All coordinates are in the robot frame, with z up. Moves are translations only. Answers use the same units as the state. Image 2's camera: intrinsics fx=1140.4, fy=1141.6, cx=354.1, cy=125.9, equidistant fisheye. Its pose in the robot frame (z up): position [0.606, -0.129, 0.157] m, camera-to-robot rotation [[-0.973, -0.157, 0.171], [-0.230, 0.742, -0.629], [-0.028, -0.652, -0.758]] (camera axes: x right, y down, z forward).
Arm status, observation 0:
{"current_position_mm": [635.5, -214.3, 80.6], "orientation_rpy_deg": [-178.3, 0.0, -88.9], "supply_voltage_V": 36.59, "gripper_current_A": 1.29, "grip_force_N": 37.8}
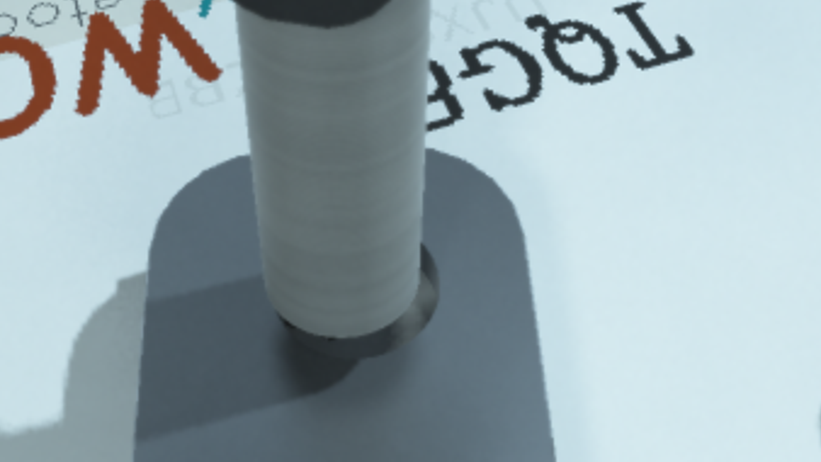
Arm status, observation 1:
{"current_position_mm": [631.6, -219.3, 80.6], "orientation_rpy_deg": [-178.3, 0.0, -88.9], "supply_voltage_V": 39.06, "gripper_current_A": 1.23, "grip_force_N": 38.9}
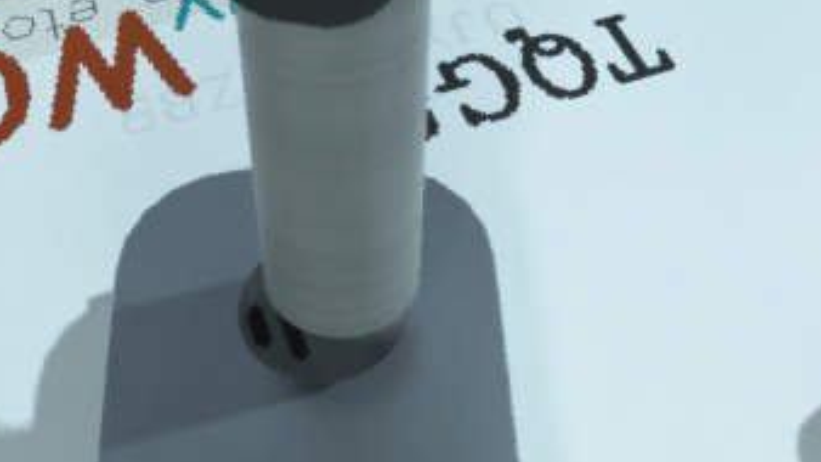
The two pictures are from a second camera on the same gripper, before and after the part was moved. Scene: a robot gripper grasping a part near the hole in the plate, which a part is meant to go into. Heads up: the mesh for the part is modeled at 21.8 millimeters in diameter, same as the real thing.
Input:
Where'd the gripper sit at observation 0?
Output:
[635.5, -214.3, 80.6]
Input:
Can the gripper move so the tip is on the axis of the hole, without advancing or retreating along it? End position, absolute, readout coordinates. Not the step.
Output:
[634.9, -219.2, 80.6]
